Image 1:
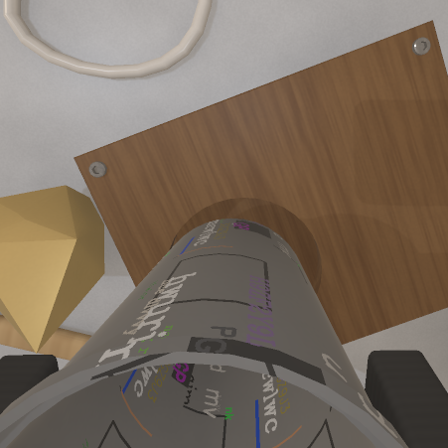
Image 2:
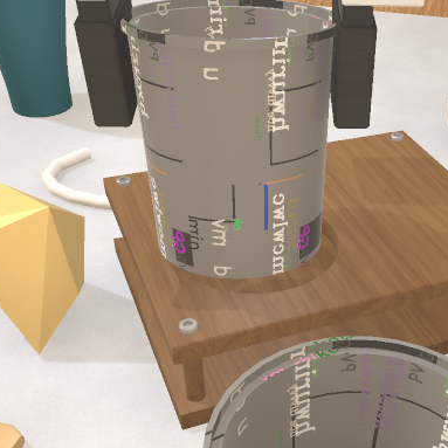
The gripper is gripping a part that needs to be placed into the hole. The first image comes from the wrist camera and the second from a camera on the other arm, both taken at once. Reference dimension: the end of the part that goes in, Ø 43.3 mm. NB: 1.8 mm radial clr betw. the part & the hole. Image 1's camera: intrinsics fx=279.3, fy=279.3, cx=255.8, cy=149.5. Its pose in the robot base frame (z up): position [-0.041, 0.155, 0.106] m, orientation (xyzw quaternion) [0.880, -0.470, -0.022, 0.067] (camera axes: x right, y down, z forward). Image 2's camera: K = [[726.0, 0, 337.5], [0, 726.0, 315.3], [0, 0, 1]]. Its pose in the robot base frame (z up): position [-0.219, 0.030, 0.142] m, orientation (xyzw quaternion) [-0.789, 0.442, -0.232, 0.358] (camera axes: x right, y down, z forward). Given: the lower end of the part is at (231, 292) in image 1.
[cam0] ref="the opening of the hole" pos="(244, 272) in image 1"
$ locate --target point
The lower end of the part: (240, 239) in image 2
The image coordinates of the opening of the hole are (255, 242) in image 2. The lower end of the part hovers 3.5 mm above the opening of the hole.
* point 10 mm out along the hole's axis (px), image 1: (243, 294)
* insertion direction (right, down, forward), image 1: [-0.02, -0.14, 0.99]
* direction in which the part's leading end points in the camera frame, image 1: [-0.02, -0.01, 1.00]
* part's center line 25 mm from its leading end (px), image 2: (237, 149)
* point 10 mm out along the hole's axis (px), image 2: (254, 211)
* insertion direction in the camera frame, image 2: [-0.05, 0.77, 0.64]
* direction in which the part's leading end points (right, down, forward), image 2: [-0.03, 0.84, 0.54]
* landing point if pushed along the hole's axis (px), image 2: (241, 250)
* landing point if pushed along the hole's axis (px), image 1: (232, 285)

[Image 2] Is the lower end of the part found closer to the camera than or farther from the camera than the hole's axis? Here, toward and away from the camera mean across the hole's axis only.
closer

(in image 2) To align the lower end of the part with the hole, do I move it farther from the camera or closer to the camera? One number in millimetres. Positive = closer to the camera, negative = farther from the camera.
-3.8

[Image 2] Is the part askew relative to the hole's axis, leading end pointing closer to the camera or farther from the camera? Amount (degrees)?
7.1° closer

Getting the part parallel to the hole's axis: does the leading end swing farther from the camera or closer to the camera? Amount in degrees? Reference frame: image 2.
7.1° farther

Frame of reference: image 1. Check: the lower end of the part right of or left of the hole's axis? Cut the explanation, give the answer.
left
